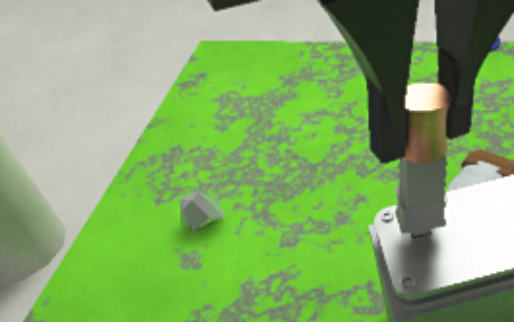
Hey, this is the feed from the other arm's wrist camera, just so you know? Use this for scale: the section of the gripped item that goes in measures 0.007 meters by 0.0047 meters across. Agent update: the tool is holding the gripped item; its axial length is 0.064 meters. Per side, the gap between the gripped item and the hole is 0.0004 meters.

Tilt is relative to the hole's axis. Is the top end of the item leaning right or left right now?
Right
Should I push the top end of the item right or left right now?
Left
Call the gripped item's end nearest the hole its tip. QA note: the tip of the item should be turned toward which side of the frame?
Right
